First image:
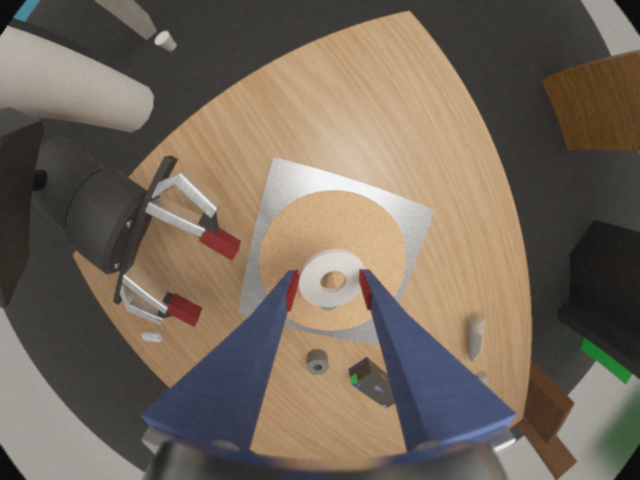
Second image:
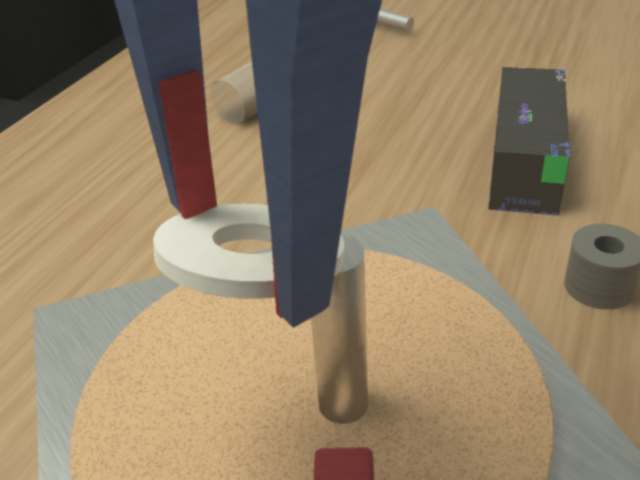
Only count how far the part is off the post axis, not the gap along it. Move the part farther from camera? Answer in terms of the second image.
Yes

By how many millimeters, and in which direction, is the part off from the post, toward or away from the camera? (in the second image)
11.2 mm toward the camera

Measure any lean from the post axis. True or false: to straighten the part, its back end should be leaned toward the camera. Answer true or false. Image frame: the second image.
true

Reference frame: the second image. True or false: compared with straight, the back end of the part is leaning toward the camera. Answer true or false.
false

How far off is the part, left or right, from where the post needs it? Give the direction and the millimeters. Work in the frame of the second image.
21.0 mm left

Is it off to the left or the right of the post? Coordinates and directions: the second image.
left

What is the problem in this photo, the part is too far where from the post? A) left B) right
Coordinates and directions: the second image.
A

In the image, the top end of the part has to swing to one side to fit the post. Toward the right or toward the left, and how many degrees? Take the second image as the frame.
Toward the left, 8°

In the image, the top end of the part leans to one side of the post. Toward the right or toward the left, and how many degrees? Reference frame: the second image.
Toward the right, 8°
